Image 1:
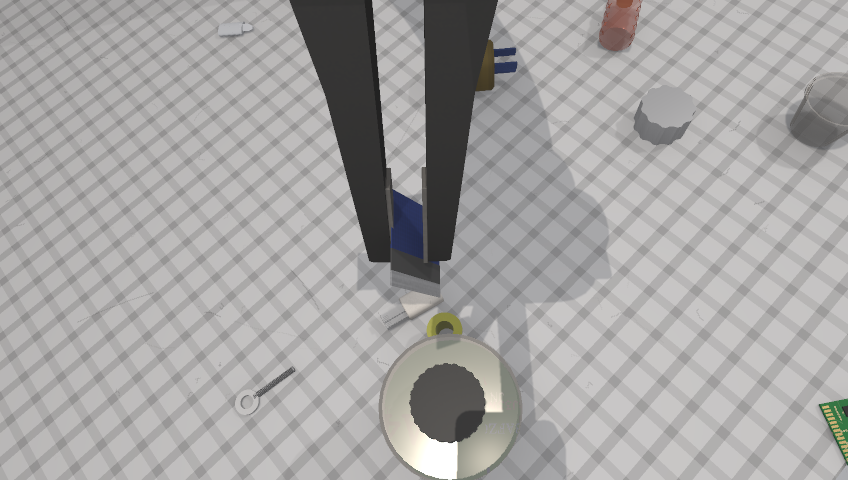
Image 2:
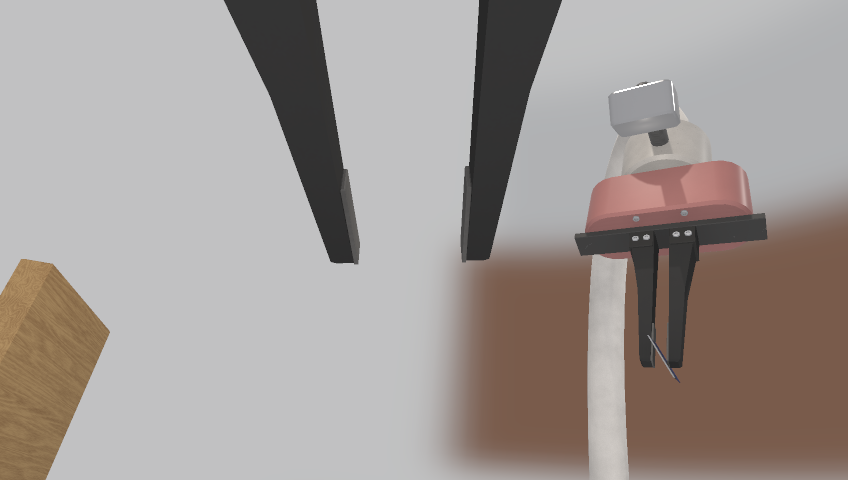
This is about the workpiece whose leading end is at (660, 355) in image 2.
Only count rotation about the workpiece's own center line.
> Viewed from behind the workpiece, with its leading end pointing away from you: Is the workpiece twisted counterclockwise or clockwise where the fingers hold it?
Clockwise
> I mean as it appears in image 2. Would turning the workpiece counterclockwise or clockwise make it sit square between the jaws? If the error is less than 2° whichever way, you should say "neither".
Clockwise
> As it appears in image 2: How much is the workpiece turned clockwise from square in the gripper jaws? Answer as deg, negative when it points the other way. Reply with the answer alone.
-28
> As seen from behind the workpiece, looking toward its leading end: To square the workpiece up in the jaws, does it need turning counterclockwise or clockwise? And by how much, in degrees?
Counterclockwise, 28°
